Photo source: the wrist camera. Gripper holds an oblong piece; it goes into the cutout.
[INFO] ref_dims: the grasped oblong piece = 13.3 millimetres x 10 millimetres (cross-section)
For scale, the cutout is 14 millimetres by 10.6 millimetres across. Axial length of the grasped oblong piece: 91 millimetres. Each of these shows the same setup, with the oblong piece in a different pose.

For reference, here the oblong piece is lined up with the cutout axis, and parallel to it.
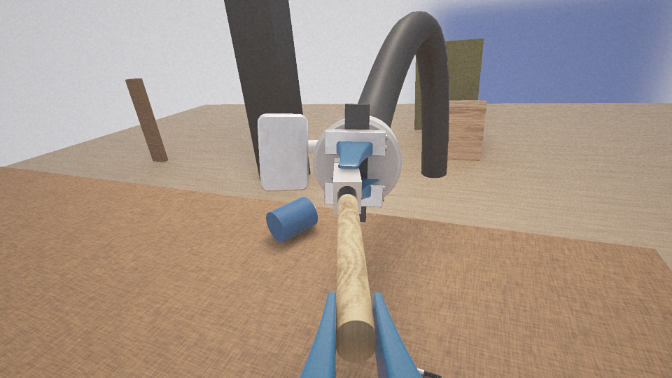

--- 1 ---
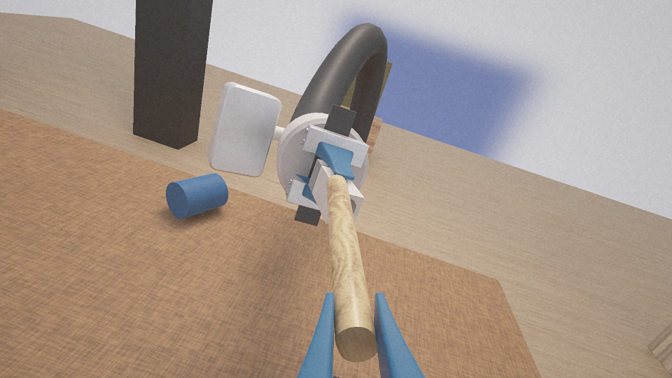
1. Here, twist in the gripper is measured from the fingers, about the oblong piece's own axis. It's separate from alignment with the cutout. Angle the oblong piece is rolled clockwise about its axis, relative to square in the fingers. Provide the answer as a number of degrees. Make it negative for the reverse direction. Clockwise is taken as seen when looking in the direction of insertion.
-17
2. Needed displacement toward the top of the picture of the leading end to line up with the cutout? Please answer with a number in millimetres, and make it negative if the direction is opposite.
-14.5
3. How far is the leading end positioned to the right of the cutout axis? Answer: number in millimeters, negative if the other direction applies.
-4.5
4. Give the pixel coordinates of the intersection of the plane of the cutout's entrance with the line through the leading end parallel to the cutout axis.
(336, 185)
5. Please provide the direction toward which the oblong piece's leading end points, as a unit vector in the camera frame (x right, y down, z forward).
[-0.05, -0.45, 0.89]

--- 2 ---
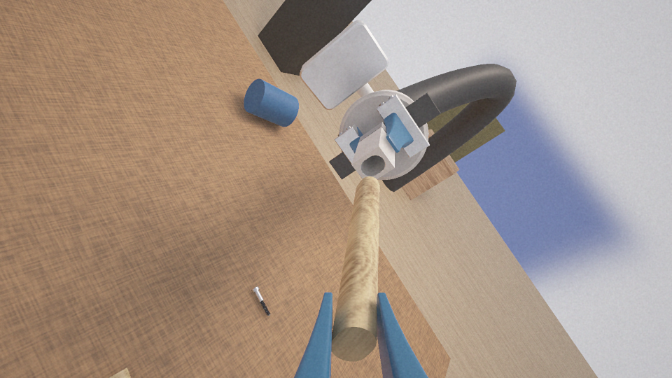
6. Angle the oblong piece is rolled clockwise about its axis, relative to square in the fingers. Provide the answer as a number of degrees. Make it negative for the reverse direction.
30
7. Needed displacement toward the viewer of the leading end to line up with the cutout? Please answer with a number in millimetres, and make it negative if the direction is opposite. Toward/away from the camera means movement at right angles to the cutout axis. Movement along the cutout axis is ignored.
2.6
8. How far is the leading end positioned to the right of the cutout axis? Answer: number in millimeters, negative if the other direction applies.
-0.8
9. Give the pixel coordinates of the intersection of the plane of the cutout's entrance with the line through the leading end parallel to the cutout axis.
(370, 170)
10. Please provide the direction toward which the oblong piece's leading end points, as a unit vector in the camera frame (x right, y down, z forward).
[0.13, -0.44, 0.89]

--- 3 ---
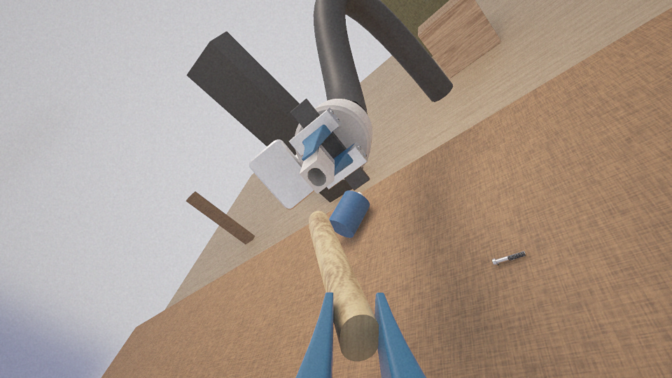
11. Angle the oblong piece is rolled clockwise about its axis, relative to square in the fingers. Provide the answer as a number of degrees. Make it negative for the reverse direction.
-1
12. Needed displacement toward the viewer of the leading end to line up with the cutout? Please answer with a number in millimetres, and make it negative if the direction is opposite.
4.6
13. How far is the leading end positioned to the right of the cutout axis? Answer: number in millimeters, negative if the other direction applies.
4.6
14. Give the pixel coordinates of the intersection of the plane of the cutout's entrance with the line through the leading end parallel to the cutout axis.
(322, 184)
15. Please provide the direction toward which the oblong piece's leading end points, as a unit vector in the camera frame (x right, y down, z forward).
[-0.16, -0.22, 0.96]

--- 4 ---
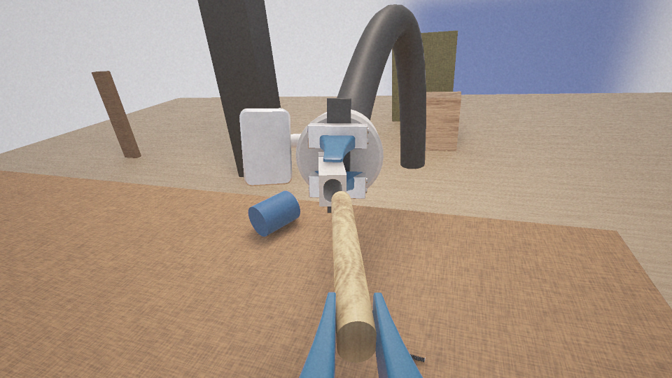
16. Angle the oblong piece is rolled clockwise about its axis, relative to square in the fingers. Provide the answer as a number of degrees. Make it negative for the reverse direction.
0
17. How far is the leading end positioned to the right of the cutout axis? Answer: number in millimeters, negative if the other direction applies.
3.4
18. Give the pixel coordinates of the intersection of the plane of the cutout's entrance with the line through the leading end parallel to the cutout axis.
(338, 190)
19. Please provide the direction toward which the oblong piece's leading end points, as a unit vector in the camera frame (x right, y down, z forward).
[-0.03, -0.34, 0.94]

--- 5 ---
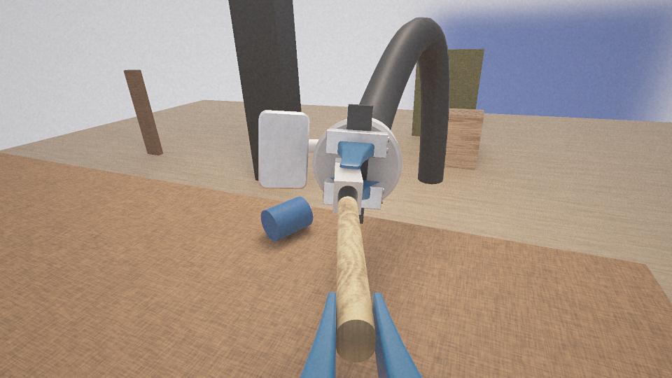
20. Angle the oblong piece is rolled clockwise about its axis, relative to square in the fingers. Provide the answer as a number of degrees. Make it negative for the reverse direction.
0
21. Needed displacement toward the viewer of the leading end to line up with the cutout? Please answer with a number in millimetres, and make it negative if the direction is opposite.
1.9
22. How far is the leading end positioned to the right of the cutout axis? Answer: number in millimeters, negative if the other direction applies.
-0.4
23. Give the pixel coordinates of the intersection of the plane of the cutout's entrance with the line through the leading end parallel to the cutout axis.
(347, 201)
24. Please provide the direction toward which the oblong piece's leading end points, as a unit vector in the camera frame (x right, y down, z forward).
[0.01, -0.31, 0.95]

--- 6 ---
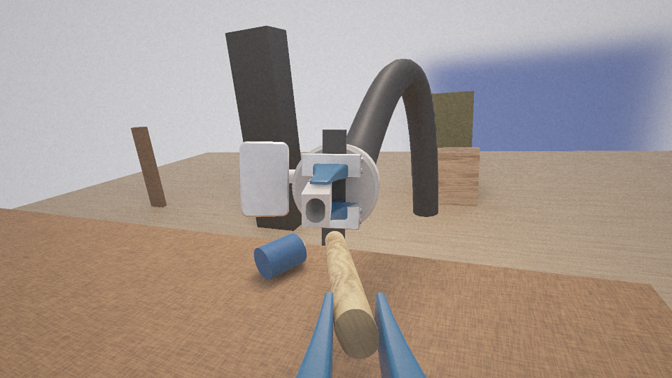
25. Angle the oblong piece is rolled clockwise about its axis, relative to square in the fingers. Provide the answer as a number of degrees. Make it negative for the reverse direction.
-26
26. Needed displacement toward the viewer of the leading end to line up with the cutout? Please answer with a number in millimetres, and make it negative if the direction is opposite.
12.7
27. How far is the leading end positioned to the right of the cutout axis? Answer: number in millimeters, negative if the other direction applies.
13.3
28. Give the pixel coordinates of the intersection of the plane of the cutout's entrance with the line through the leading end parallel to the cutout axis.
(336, 236)
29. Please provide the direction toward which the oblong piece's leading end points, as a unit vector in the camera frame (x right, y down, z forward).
[-0.06, -0.08, 0.99]

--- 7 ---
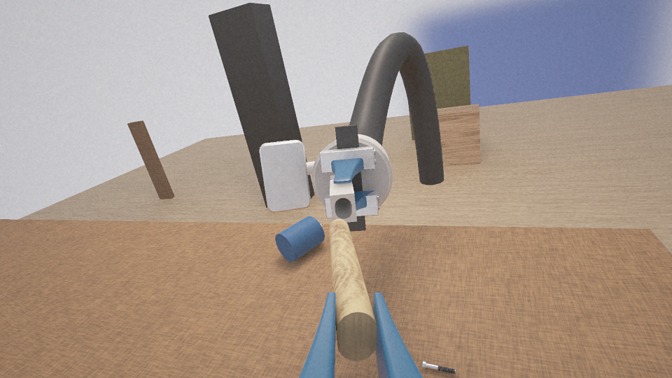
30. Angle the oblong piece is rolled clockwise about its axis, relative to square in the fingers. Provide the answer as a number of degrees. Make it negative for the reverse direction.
0
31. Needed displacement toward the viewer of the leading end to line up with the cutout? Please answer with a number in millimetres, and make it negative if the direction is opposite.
-0.6
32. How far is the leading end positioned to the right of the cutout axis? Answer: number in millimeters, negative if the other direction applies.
-3.4
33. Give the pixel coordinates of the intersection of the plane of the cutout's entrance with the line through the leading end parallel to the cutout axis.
(338, 208)
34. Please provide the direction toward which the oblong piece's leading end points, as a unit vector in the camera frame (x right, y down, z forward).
[-0.04, -0.16, 0.99]
